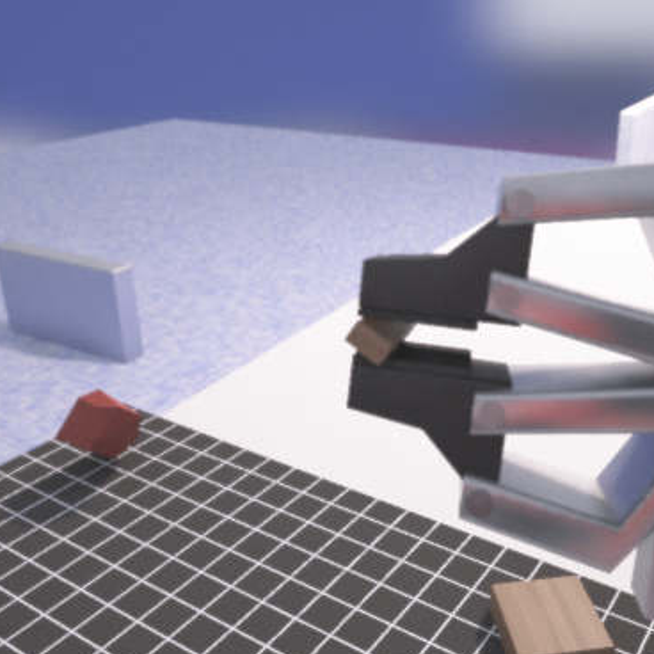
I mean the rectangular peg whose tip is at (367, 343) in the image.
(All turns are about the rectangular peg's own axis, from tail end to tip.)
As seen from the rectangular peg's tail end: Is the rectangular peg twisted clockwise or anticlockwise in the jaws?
anticlockwise
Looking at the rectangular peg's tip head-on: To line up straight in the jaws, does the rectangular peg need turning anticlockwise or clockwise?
anticlockwise
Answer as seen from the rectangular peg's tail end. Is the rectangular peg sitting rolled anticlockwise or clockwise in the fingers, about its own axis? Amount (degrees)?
anticlockwise, 28.4°
